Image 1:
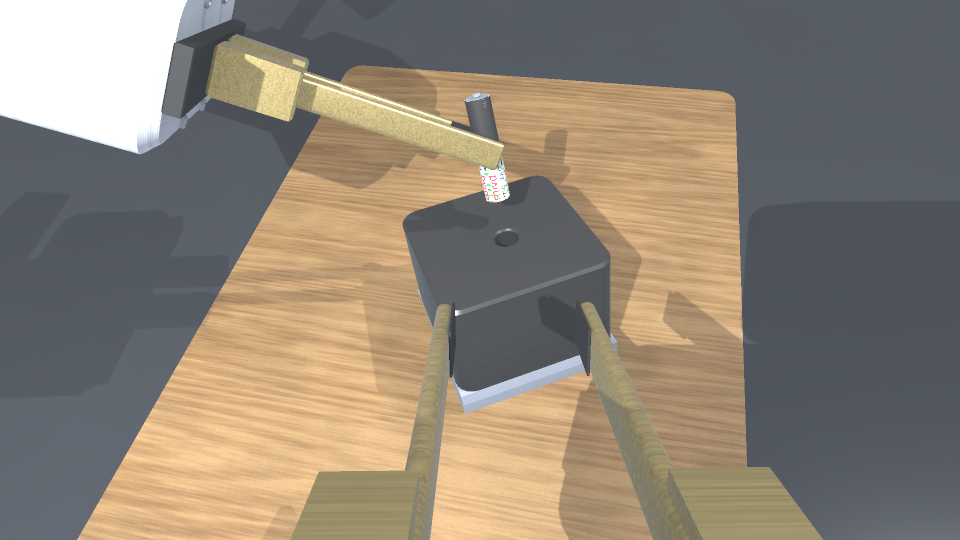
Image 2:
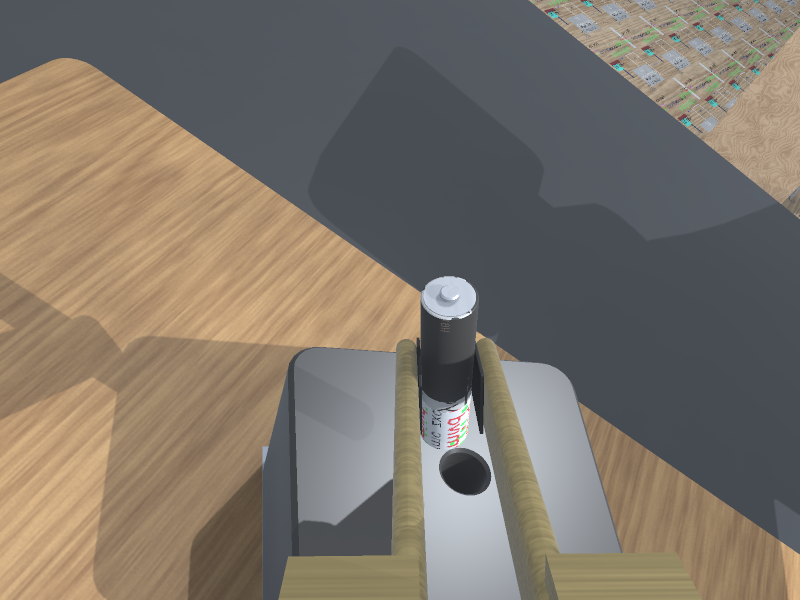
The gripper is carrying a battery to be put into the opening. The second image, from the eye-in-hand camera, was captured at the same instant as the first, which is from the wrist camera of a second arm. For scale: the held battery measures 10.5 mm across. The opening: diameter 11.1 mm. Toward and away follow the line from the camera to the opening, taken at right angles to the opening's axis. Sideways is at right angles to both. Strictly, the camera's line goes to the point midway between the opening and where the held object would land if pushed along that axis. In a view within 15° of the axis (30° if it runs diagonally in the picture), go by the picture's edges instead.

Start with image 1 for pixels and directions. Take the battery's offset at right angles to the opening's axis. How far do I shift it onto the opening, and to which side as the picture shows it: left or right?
1 mm to the right
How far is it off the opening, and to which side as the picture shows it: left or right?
1 mm to the left
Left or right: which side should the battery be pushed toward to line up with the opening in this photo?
right
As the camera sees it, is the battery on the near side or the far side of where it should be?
the far side
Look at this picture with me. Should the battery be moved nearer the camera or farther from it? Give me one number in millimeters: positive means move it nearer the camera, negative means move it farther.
+9 mm
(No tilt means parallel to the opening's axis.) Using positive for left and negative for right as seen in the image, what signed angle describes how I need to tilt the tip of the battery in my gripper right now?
4°
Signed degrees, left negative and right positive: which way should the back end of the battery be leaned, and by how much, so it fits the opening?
+4°
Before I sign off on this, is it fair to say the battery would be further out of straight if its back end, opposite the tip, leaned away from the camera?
Yes
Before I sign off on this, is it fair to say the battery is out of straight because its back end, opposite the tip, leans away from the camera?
Yes
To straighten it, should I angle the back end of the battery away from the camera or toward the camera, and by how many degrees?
Toward the camera, 14 degrees
